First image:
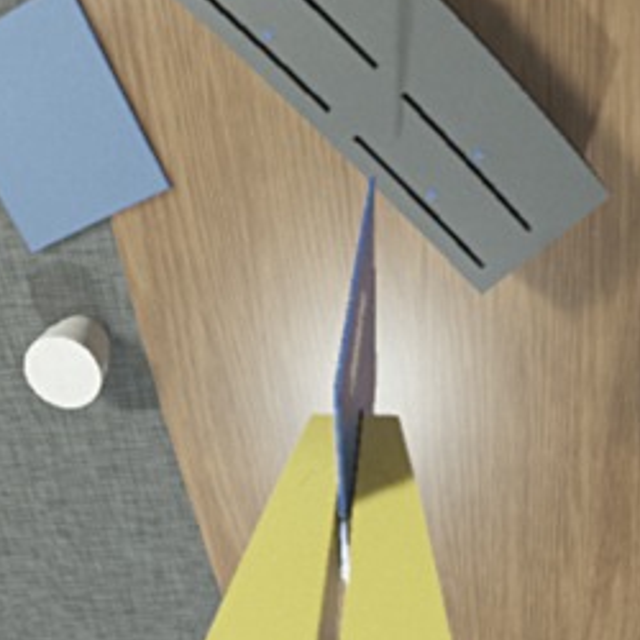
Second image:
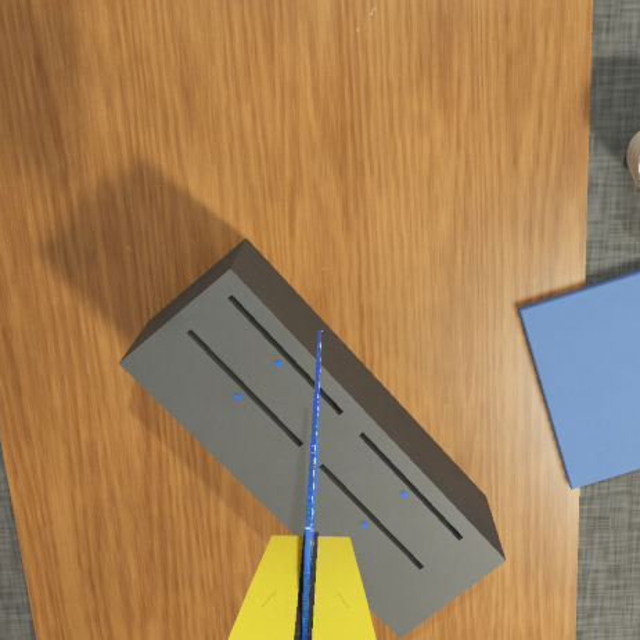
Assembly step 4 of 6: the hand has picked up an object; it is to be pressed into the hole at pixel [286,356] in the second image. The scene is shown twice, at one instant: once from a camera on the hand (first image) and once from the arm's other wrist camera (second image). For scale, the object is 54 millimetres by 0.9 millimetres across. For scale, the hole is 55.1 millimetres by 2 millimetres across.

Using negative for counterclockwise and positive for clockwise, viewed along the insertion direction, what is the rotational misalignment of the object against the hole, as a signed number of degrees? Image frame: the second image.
+43°
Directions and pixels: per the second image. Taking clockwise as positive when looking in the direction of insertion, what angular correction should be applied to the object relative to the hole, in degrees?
-43°
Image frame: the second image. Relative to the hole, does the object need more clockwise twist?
No.
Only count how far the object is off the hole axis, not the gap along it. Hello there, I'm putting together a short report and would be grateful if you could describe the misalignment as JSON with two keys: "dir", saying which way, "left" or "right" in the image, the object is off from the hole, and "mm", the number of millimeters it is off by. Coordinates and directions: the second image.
{"dir": "right", "mm": 11}
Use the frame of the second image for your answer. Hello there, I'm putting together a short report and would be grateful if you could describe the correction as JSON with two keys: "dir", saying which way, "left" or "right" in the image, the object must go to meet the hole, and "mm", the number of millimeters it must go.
{"dir": "left", "mm": 11}
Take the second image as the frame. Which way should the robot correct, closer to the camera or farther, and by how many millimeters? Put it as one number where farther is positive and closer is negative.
+3 mm
